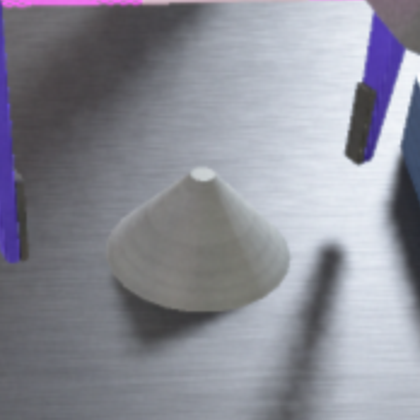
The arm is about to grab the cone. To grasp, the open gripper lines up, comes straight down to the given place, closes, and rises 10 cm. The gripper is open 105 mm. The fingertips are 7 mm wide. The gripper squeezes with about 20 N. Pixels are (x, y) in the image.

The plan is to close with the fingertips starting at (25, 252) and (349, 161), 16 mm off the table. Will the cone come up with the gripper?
No.
